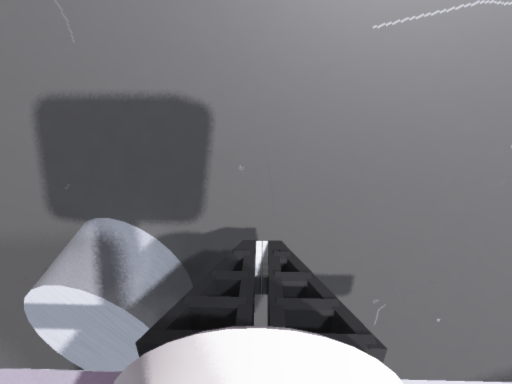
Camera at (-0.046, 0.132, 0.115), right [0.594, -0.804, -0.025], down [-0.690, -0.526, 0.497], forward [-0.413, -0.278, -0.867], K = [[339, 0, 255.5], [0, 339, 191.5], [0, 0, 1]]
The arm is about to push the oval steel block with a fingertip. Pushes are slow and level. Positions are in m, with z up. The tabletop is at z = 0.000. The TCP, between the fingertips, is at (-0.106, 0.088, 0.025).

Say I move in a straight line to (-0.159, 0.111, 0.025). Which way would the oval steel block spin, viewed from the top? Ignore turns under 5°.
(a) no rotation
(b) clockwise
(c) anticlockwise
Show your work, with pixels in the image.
The push goes from (261, 249) to (132, 305).
In the image, it goes mostly left.
The center of mass is at (123, 301). Projected to the push's height, it's at (118, 312).
The push's line passes through the center of mass.
Pushing left, through the center of mass, slides it with almost no turn.
Answer: a

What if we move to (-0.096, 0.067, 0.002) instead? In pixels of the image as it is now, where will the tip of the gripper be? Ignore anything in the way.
(318, 221)

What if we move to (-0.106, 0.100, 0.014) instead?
(233, 212)
